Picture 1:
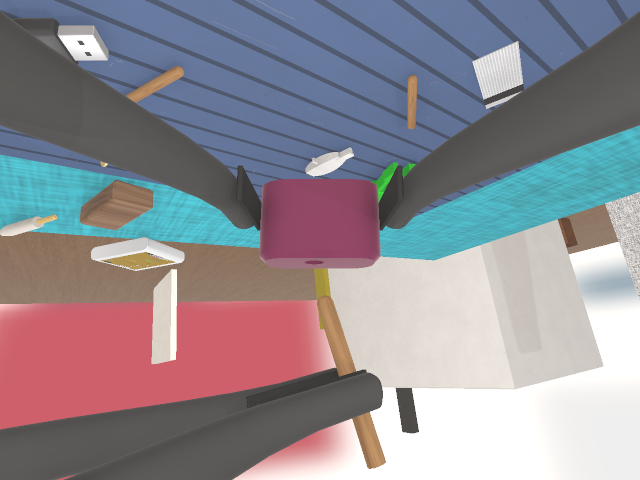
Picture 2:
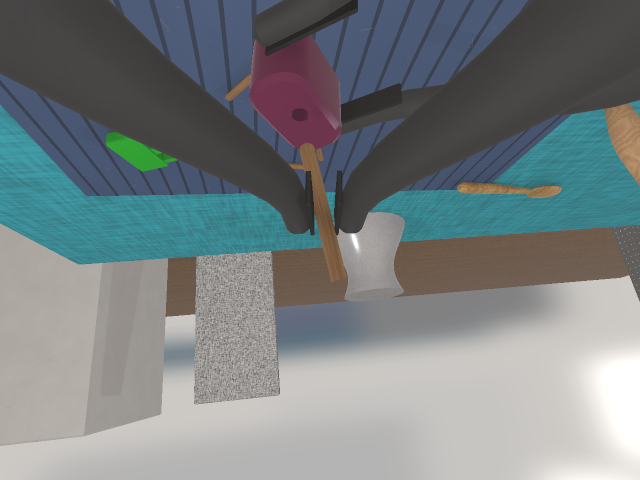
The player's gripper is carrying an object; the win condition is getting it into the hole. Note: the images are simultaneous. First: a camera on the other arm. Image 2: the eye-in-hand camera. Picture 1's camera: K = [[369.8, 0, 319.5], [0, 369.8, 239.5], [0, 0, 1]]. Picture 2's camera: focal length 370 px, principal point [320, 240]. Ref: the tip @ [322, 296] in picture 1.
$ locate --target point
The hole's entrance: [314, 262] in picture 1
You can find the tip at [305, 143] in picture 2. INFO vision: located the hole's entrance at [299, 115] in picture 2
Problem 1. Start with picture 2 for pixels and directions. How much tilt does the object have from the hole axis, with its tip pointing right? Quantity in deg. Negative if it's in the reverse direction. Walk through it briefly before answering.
Tip at [305, 143]
30 mm back along its center line: [329, 240]
If it were straight, that would be at [304, 236]
The difference has a component of 26.2 px right
At about 3.68 px/mm, that's 26.2 / 3.68 = 7.1 mm
Its tail end leans asin(7.1 / 30) = 14° that way, so its tip points left
Final answer: -14
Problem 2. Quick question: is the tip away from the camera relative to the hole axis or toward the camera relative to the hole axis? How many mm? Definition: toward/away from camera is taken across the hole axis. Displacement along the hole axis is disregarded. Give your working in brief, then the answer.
Picture 2: tip at [305, 143], hole at [299, 115]
Picture 1: tip at [322, 296], hole at [314, 262]
Let g be the gap along the axis, d the offset away from picture 2's camera, and s the offset to the right in picture 2
s ≈ 1.9 mm
In picture 2 it looks 8.0 mm out along the axis: 0.74 g + 0.67 d - 0.01 s = 8.0
In picture 1 it looks 2.3 mm across the axis (right is positive): 0.85 d + 0.52 s = 2.3
Solving: g = 9.4 mm, d = 1.5 mm
Final answer: away, 1.5 mm
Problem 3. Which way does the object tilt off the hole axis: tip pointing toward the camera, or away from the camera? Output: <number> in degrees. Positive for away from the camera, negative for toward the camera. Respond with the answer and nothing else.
-12
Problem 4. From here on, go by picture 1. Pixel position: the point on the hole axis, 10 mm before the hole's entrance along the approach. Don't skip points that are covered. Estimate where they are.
[314, 298]
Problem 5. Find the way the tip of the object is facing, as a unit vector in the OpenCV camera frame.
[-0.30, -0.90, 0.33]
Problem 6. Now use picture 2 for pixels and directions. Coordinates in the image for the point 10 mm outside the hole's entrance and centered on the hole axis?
[299, 141]
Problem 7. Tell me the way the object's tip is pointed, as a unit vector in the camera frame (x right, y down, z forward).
[-0.23, -0.96, 0.18]
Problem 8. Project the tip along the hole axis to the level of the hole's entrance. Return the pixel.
[306, 118]
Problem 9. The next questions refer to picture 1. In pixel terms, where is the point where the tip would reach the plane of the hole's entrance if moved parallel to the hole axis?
[322, 261]
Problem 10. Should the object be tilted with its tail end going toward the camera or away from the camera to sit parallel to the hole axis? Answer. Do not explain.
away
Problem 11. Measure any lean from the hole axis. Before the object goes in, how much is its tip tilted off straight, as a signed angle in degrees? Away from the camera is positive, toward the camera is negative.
+6°
